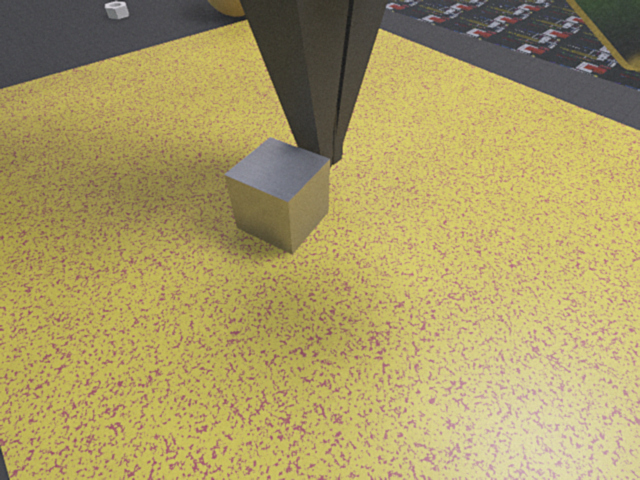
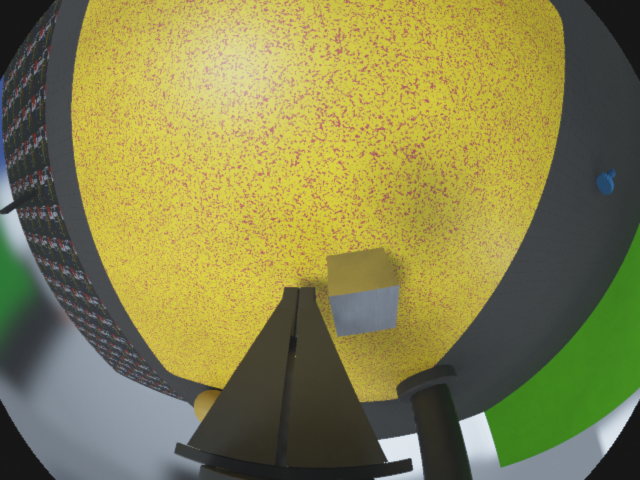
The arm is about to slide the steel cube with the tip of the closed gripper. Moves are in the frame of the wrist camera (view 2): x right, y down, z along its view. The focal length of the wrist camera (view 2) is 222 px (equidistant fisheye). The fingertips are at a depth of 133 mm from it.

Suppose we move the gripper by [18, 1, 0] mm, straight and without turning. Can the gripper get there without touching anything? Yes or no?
No
